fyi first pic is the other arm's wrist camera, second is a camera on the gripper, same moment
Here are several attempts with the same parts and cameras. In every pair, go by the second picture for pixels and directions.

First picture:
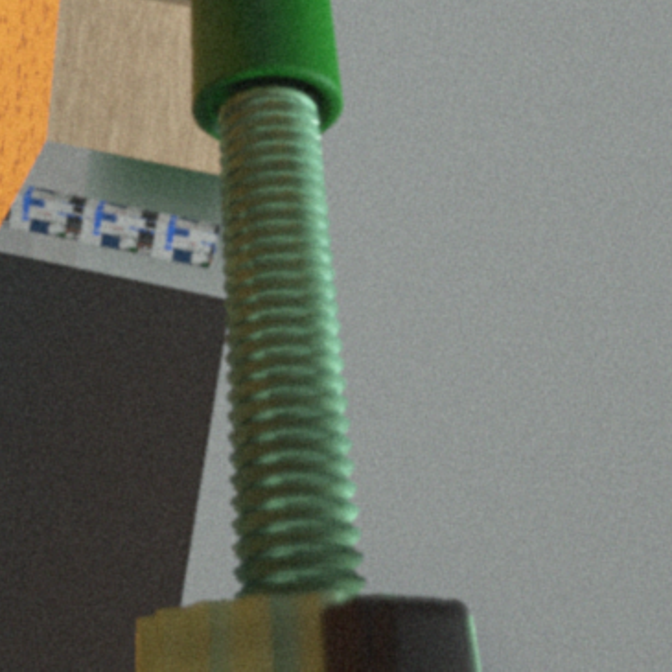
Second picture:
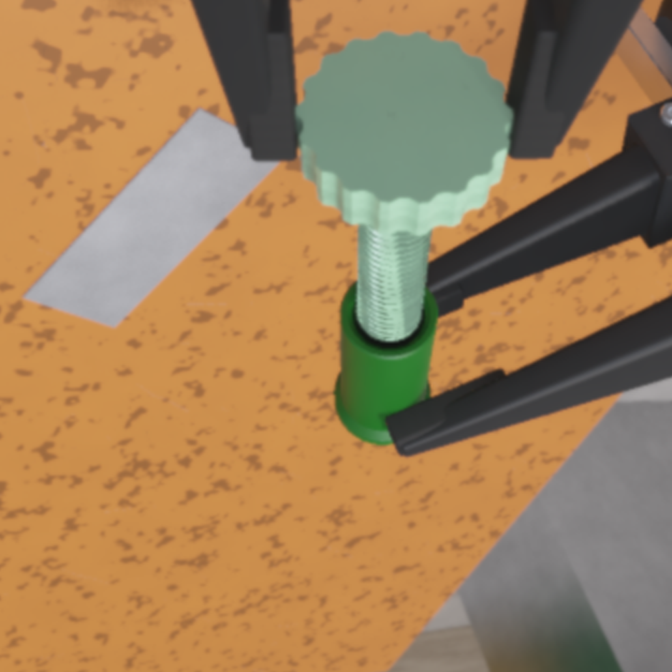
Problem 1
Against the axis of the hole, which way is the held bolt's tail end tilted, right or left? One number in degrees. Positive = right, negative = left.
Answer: 0

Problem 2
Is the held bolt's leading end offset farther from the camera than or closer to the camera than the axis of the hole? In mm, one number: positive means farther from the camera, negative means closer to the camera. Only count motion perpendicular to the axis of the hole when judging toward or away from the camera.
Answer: 0

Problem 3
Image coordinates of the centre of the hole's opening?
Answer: [388, 312]

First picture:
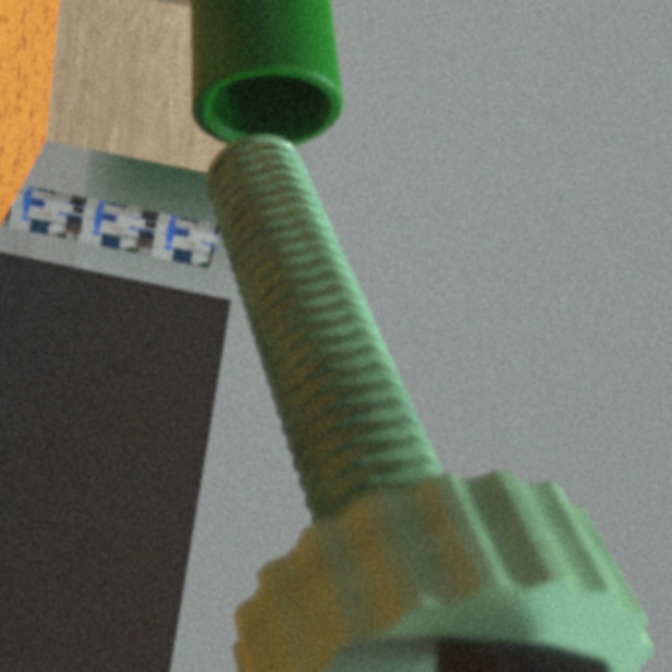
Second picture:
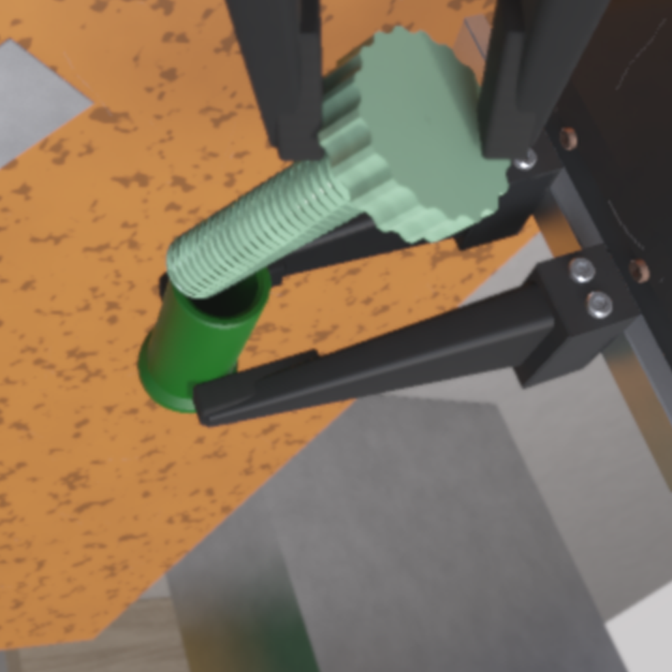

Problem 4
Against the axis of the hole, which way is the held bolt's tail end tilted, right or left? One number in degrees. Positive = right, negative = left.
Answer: 24

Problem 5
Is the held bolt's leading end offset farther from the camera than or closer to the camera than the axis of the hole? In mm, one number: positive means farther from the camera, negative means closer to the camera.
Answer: -2

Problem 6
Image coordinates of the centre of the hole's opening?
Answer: [222, 280]

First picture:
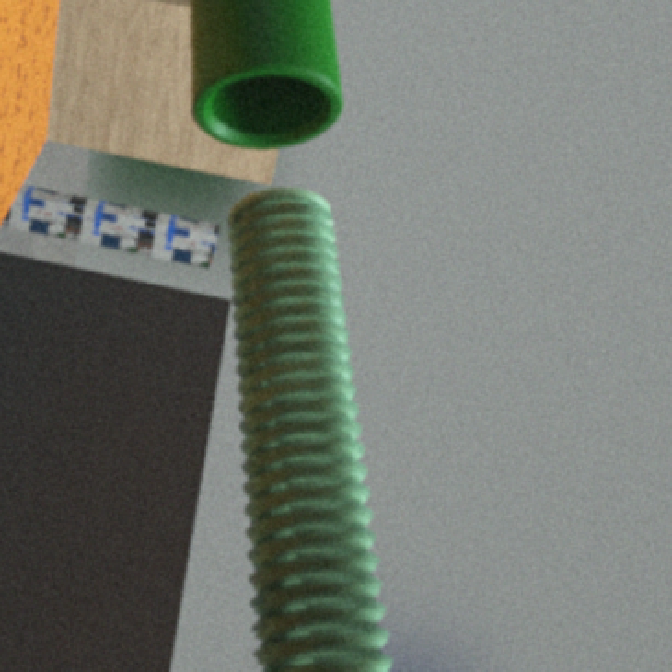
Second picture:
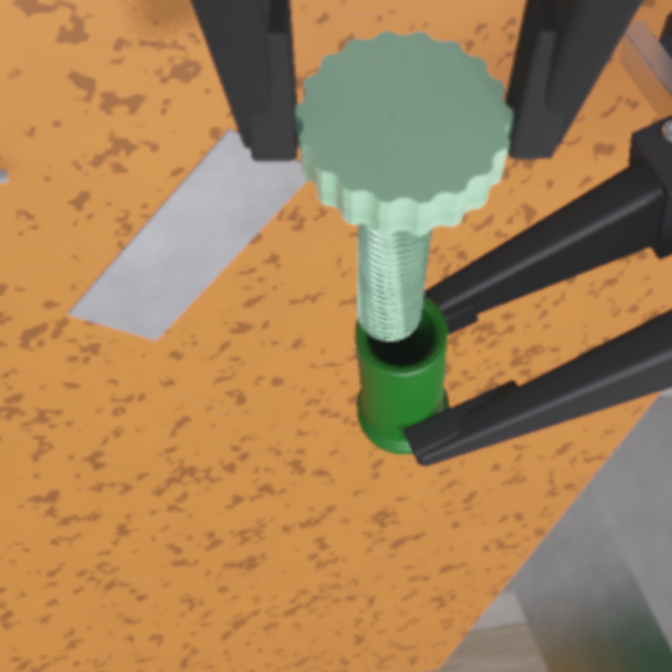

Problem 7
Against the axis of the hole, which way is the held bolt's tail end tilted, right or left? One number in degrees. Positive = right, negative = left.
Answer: 3

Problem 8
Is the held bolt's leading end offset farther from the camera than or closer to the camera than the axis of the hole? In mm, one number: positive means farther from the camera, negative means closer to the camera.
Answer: -2

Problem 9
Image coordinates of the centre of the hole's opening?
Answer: [400, 331]

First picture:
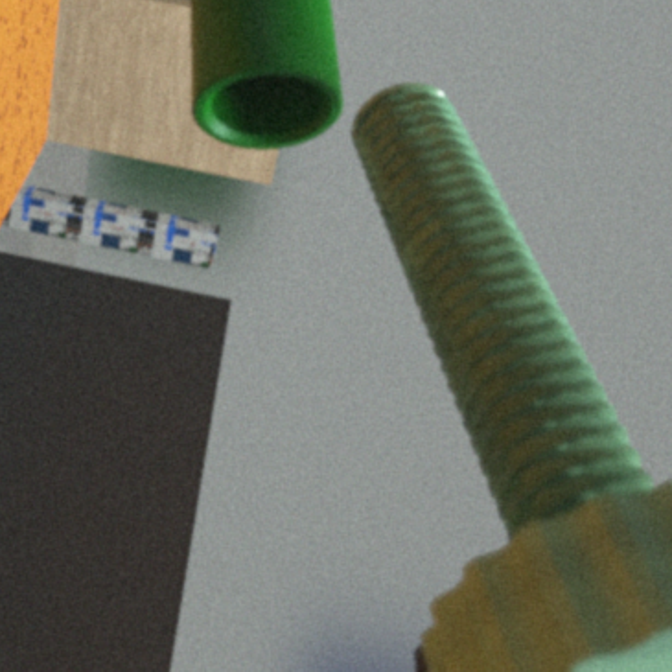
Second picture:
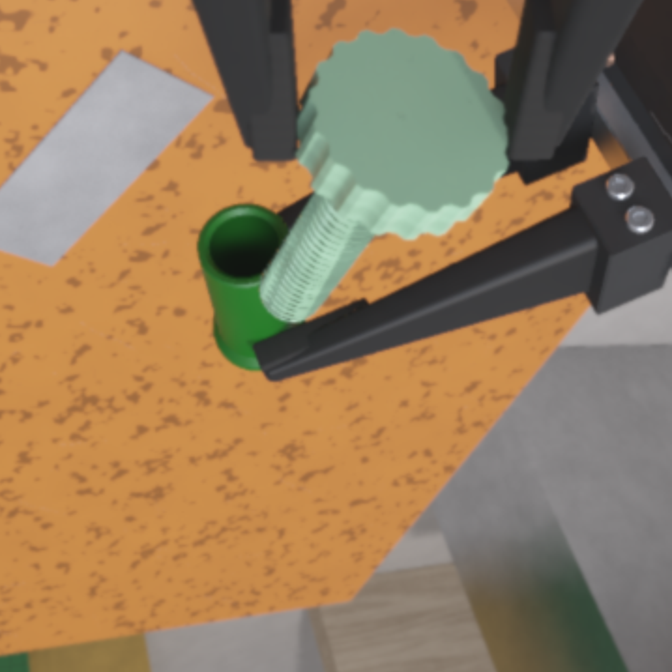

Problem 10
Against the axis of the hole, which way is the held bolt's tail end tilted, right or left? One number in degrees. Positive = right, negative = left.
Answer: 18

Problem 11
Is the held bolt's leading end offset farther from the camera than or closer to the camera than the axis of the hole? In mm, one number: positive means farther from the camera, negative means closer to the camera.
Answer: -14

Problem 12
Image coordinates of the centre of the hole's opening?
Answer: [243, 243]

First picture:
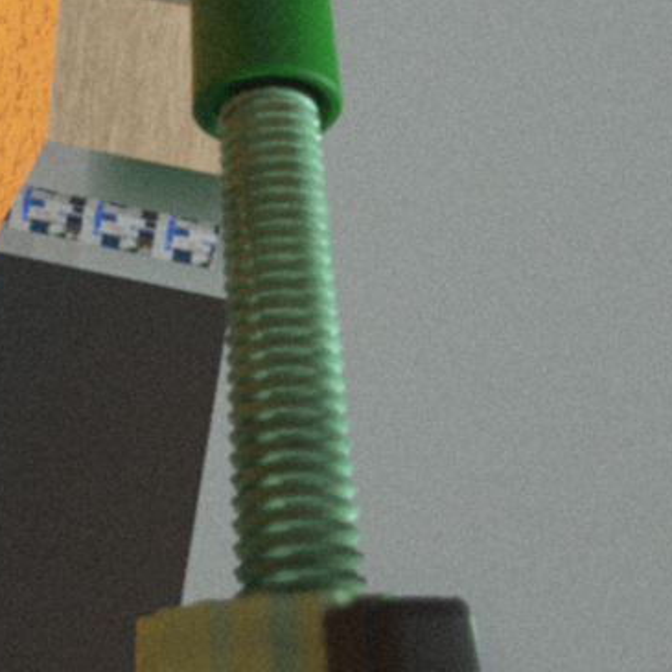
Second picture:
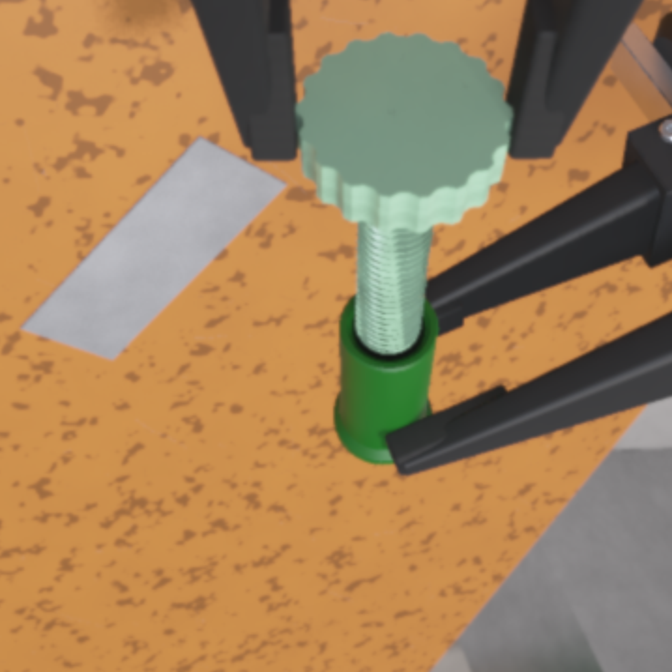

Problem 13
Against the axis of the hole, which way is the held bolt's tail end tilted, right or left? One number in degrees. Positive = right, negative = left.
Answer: 0

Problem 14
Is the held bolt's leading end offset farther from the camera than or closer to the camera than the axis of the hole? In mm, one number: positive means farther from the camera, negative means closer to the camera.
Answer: 0

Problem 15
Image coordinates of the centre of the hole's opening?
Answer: [388, 324]

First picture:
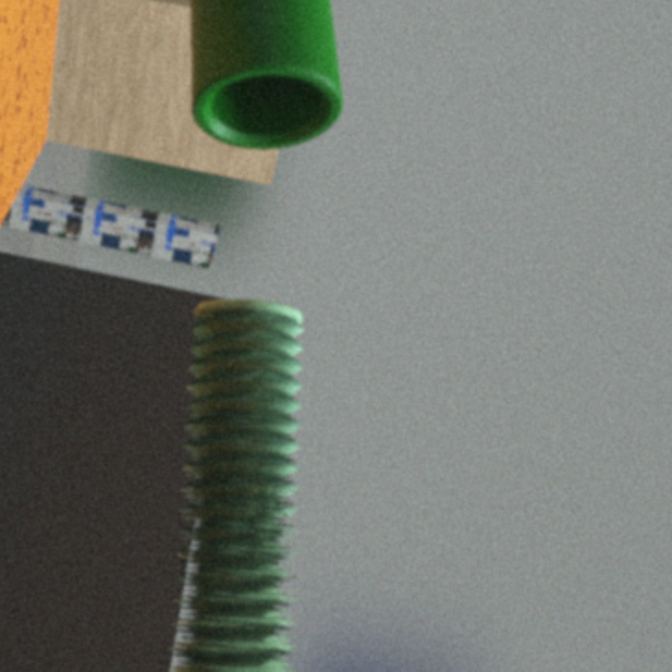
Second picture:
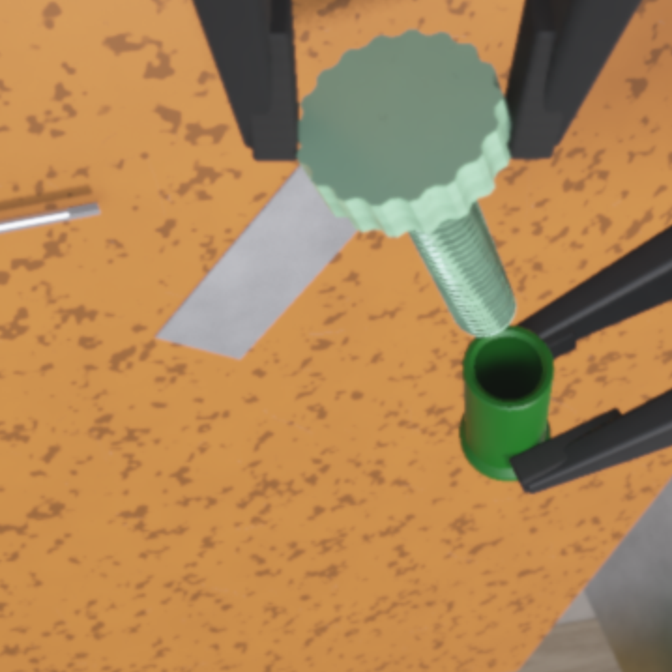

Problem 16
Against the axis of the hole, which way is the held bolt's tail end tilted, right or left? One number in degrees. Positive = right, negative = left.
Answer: -11

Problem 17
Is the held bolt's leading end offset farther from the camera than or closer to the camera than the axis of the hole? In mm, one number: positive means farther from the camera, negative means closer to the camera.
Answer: 1

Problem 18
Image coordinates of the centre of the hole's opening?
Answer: [508, 365]
